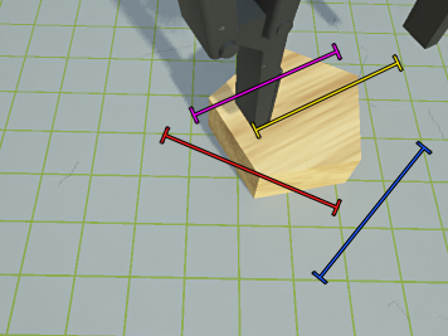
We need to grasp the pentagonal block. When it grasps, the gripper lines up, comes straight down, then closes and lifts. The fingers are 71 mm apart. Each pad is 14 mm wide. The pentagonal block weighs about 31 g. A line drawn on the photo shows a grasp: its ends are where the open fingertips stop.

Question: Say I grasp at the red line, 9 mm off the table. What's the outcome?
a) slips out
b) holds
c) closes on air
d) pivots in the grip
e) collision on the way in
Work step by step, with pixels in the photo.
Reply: Open fingertips: (164, 135) and (336, 207)
Way in: clear.
The fingers overlap it by 12 mm from their tips.
They meet a corner or a slope.
That's too steep for friction to hold.
Answer: a
